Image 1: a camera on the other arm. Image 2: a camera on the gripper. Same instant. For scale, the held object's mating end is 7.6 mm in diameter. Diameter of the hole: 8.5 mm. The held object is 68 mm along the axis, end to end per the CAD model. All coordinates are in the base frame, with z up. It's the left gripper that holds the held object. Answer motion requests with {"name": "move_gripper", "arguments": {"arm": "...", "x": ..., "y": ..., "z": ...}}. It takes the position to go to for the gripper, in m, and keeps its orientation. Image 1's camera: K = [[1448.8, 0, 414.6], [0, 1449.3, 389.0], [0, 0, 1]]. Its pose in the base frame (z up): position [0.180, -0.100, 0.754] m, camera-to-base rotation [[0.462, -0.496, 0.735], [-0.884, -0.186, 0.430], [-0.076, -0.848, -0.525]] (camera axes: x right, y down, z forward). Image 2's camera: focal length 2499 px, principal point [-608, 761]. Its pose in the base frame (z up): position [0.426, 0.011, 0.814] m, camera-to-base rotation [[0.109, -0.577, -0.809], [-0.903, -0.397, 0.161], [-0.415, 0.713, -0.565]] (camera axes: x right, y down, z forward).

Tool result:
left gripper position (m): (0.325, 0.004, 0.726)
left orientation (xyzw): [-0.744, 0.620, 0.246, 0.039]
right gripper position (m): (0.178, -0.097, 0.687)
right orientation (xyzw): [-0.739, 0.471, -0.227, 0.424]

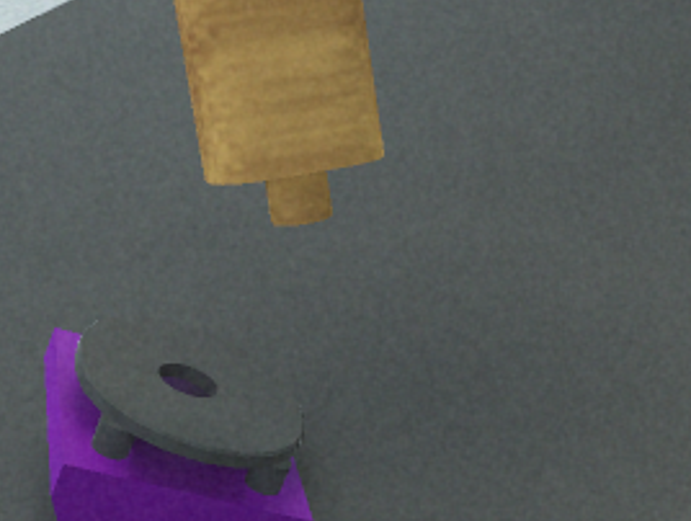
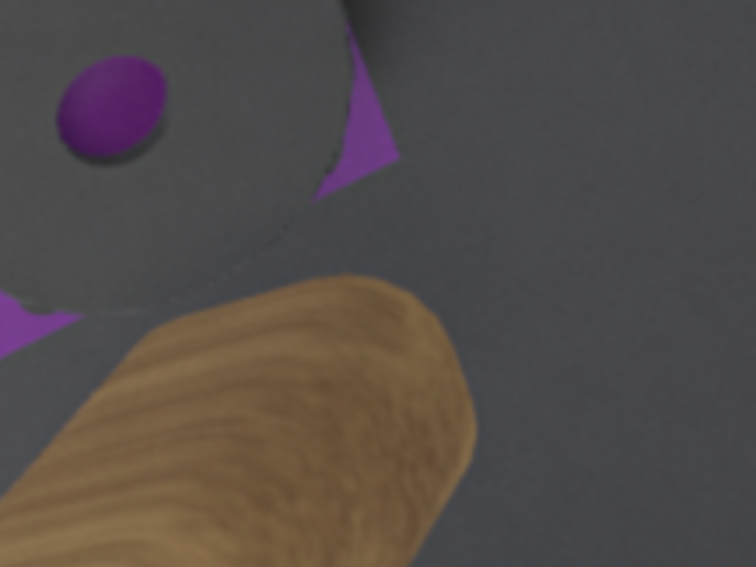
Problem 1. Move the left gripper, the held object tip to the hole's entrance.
{"name": "move_gripper", "arguments": {"arm": "left", "x": 0.321, "y": 0.023, "z": 0.701}}

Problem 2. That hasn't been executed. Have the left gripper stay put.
{"name": "move_gripper", "arguments": {"arm": "left", "x": 0.325, "y": 0.004, "z": 0.726}}
